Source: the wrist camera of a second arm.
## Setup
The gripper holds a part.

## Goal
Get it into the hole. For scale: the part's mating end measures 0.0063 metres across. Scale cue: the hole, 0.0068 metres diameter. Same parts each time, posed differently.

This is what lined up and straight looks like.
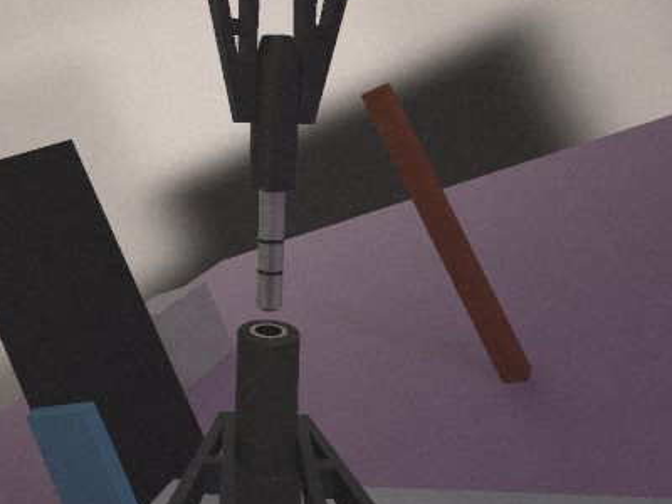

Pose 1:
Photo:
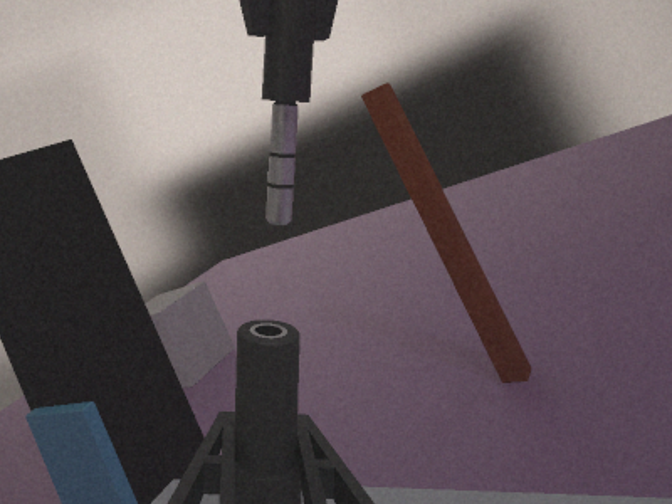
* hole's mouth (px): (268, 330)

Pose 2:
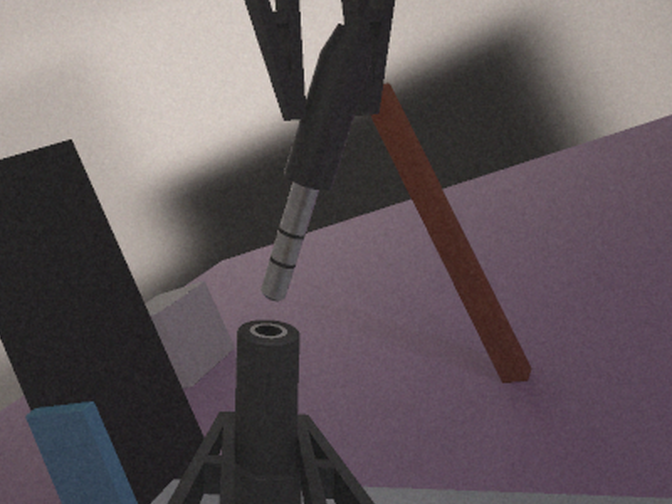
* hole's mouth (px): (268, 330)

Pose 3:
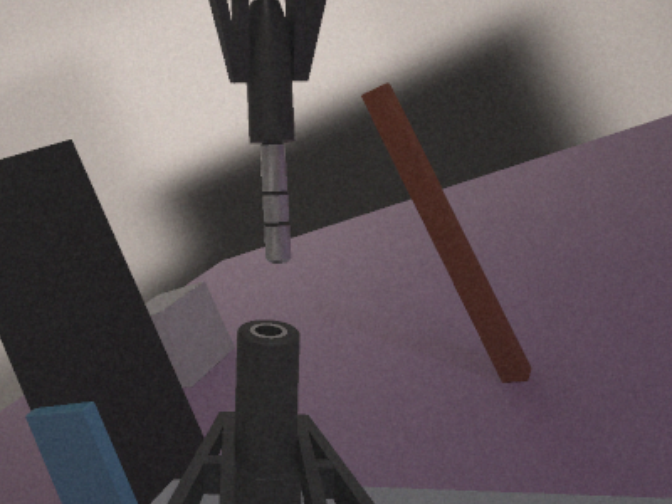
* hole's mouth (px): (268, 330)

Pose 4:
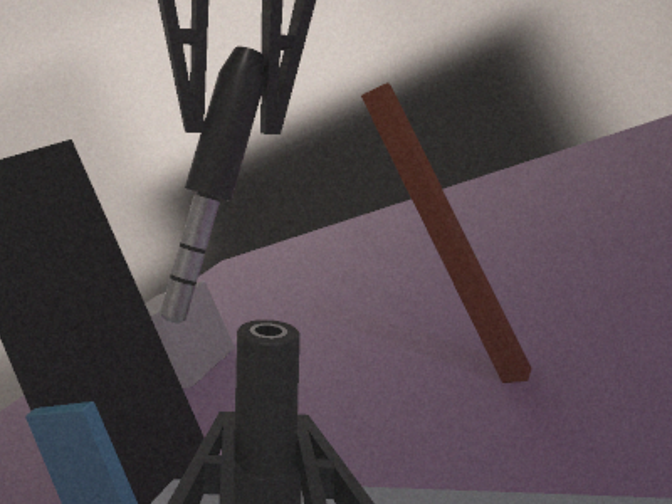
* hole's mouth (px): (268, 330)

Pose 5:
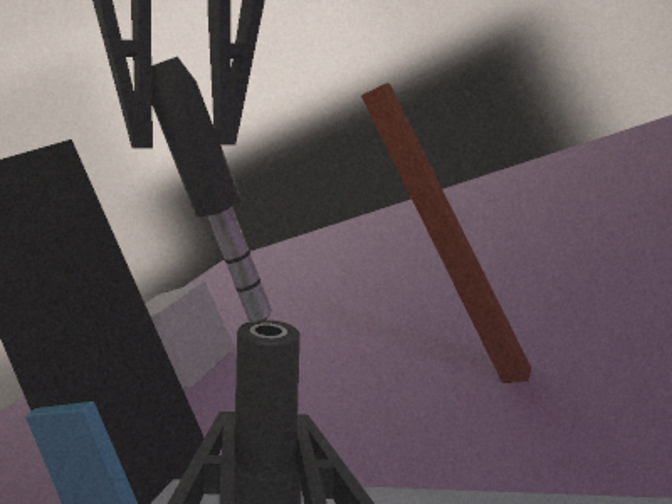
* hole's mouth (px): (268, 330)

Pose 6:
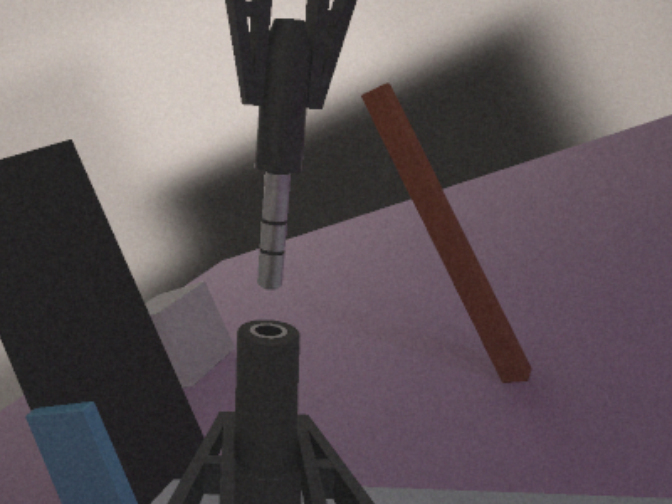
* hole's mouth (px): (268, 330)

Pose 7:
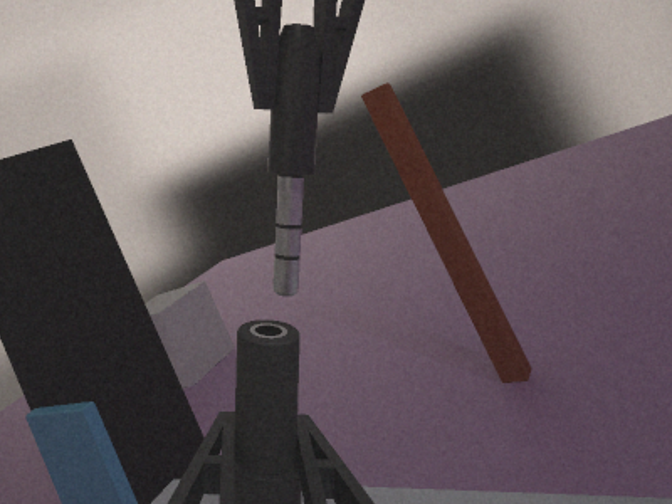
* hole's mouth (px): (268, 330)
